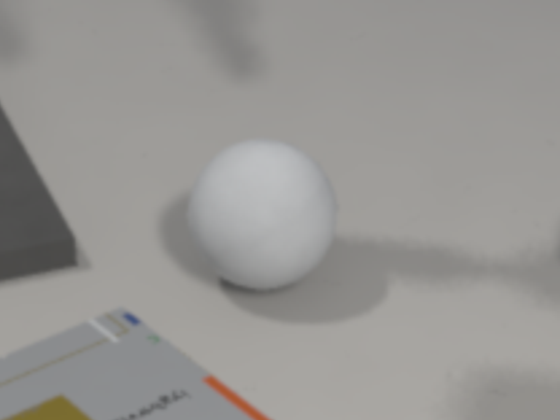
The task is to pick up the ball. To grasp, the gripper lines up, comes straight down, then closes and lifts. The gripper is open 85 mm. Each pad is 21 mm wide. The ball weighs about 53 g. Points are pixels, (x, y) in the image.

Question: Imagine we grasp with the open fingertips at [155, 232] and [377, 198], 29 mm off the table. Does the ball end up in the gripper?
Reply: Yes.
